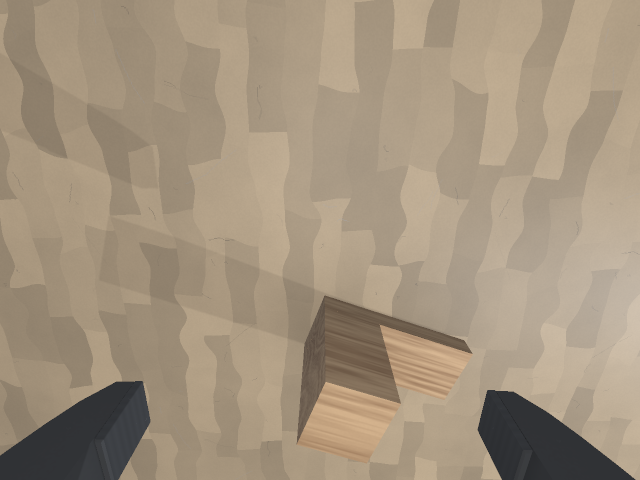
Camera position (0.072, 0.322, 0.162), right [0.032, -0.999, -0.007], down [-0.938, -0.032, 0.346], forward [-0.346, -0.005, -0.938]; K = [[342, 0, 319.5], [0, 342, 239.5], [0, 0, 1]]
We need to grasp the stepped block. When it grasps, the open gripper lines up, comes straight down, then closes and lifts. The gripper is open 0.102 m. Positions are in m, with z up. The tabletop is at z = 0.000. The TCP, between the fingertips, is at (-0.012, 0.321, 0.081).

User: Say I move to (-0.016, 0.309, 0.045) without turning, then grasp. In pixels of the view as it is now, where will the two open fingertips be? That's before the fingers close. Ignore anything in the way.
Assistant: (221, 340) and (470, 346)

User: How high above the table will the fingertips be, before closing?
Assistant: 0.045 m

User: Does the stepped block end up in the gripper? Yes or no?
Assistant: No

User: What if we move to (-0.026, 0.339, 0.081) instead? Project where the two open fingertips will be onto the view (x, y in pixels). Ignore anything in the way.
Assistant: (98, 433) and (417, 441)

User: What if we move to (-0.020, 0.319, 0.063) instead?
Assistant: (180, 378) and (460, 385)

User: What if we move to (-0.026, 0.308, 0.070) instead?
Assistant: (207, 408) and (497, 415)
